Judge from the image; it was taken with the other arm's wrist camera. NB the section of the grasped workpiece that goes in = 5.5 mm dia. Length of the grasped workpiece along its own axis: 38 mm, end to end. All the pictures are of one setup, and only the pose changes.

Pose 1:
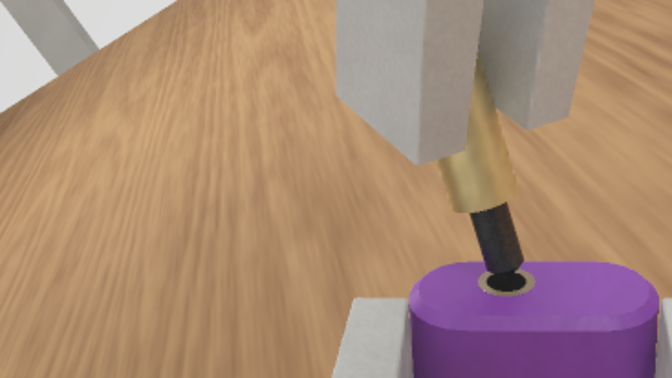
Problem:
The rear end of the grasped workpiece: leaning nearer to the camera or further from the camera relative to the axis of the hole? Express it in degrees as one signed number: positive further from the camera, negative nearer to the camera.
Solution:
6
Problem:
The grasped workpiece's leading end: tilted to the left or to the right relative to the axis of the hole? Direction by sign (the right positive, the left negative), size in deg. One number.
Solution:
15
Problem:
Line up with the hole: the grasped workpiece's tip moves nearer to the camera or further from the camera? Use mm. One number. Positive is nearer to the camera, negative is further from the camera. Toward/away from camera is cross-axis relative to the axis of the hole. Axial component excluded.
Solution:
0.1

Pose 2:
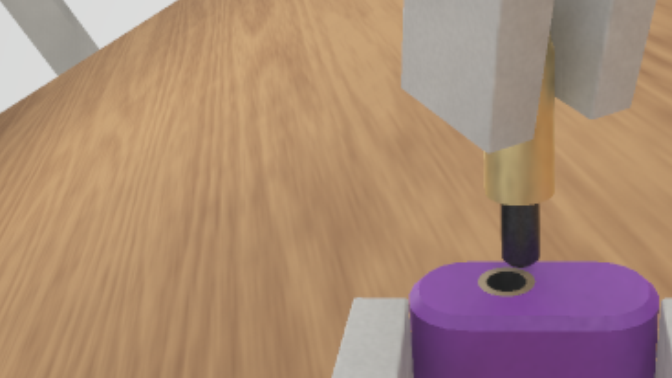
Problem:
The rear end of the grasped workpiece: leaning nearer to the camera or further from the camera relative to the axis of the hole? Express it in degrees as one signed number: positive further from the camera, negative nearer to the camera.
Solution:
1
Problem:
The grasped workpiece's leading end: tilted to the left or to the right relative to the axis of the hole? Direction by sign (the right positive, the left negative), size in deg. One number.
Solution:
1
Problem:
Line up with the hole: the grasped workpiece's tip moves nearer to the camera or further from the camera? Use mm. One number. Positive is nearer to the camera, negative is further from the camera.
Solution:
3.3

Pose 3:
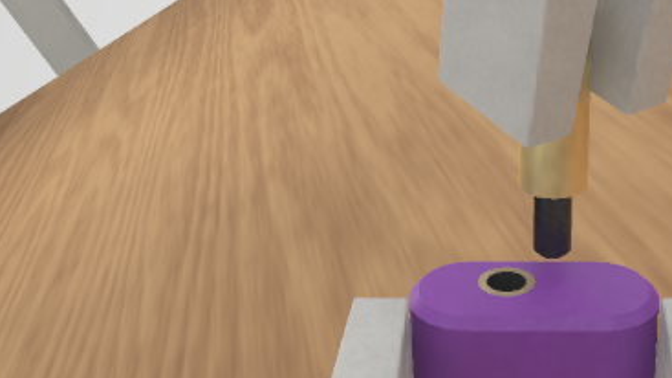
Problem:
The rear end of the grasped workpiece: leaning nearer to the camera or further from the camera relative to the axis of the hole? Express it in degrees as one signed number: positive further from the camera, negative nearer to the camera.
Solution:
0
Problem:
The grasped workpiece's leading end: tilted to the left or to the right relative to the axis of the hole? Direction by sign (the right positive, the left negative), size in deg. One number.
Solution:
0
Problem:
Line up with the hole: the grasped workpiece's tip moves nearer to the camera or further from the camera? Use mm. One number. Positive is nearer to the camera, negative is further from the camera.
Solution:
5.6

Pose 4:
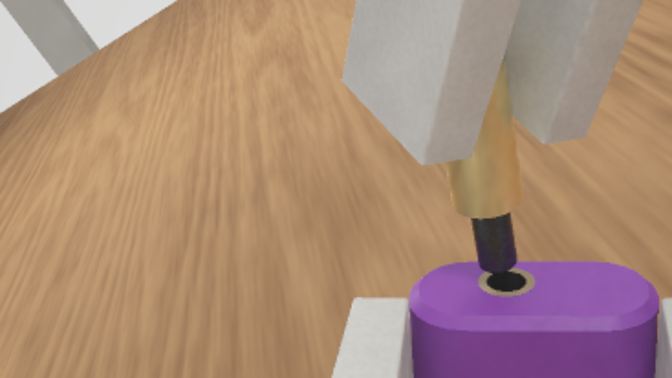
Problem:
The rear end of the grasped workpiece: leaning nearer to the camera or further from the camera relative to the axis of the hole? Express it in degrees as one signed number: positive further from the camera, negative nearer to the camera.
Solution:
-5
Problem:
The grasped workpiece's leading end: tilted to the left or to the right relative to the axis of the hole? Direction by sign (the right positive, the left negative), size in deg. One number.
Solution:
7
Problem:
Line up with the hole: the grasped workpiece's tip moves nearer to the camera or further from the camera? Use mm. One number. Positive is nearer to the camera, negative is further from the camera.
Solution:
-0.3

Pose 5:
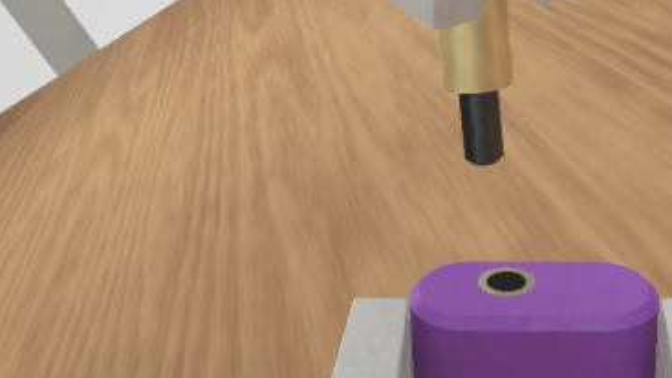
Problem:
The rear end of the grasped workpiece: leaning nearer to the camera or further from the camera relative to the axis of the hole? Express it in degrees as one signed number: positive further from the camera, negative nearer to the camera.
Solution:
5
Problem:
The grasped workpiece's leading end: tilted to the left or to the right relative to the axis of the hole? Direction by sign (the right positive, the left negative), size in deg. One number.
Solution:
4
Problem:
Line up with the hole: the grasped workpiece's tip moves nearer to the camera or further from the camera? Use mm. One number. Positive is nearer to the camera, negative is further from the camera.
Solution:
3.8
